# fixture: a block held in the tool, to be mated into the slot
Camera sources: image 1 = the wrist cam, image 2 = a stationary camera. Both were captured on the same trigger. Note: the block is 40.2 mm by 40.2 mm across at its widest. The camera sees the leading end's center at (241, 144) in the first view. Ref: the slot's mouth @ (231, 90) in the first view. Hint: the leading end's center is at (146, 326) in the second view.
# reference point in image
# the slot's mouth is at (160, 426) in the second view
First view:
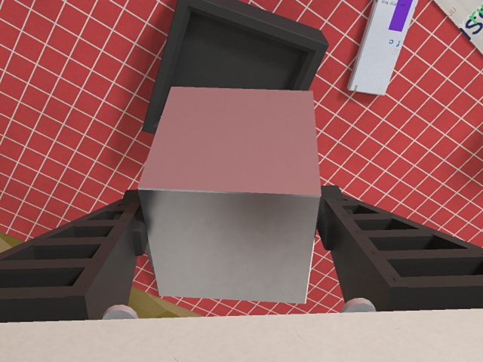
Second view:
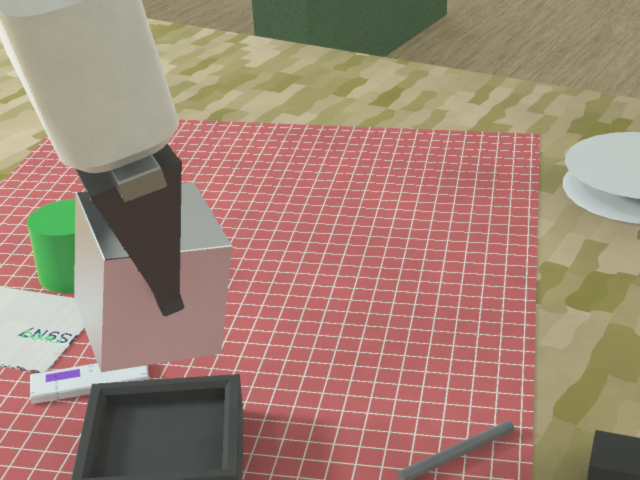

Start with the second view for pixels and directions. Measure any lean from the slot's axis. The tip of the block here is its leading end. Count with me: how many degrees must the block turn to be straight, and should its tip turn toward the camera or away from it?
4 degrees, toward the camera.
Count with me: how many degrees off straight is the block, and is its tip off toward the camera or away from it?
4 degrees, away from the camera.
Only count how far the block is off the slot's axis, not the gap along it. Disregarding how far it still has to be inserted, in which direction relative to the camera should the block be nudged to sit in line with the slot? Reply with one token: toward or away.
toward
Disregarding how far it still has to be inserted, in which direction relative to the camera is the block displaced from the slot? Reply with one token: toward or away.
away
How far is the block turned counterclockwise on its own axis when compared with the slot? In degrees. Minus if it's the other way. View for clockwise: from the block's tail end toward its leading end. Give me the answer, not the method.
20
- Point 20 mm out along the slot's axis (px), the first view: (232, 112)
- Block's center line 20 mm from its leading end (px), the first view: (237, 187)
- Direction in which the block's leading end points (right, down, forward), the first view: [0.07, -0.66, 0.75]
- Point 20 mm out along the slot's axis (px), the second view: (153, 381)
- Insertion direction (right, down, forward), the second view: [0.04, 0.87, 0.50]
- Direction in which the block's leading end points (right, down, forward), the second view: [-0.13, 0.84, 0.53]
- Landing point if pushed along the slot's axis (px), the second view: (160, 421)
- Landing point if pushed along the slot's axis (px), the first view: (238, 92)
